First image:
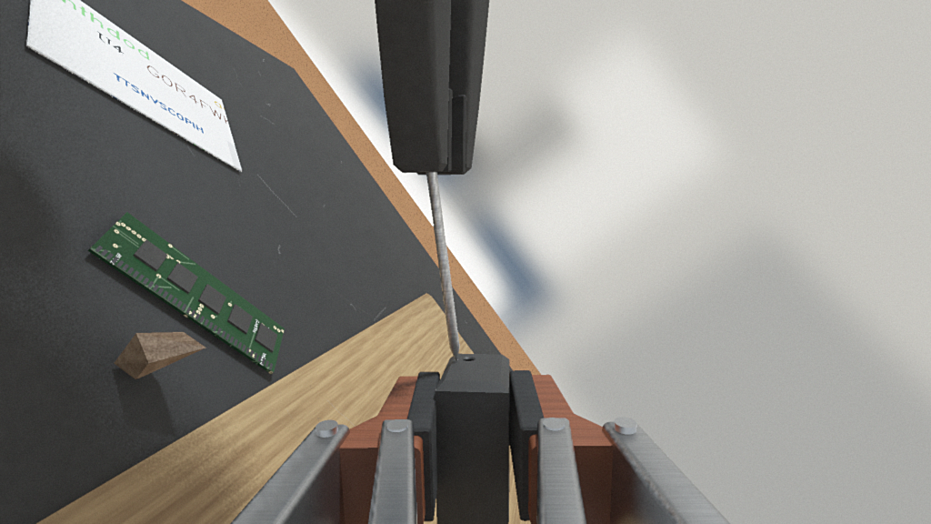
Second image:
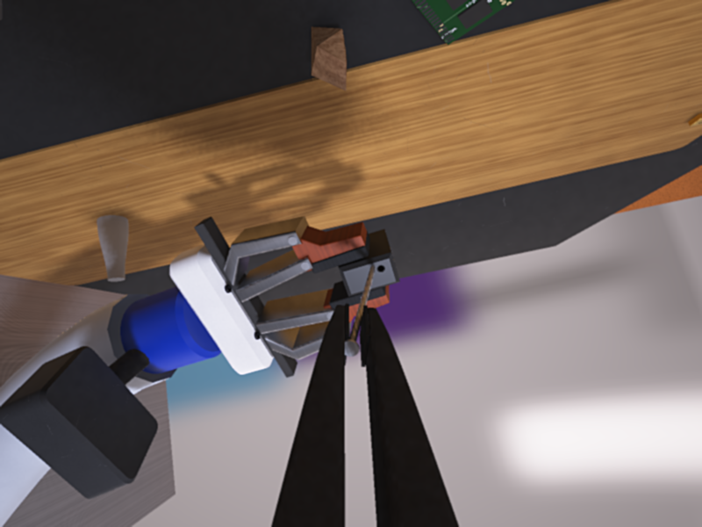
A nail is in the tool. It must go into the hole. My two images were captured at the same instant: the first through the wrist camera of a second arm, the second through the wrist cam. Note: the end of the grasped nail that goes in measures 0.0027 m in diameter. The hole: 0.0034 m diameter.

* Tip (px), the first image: (456, 361)
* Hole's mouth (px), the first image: (468, 358)
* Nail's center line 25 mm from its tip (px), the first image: (445, 274)
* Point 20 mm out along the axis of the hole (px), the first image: (468, 288)
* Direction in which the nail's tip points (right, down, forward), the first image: [0.12, 0.97, 0.23]
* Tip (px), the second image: (373, 265)
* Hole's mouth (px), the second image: (381, 268)
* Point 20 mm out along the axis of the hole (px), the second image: (384, 287)
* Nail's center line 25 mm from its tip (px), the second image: (367, 286)
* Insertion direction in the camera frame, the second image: [-0.02, -0.42, 0.91]
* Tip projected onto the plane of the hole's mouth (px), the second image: (373, 265)
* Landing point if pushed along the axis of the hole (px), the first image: (456, 361)
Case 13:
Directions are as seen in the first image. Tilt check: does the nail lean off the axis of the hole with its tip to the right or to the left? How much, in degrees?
Right, 6.4 degrees
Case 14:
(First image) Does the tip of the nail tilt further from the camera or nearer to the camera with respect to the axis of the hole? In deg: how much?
Further, 8.5 degrees
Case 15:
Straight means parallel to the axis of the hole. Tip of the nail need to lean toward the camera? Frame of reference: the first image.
Yes
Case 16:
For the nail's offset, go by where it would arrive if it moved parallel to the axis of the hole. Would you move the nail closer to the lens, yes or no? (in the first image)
No
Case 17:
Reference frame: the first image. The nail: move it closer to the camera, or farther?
Farther
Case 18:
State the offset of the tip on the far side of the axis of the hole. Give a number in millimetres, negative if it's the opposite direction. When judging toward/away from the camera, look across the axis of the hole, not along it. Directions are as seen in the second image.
-2.7
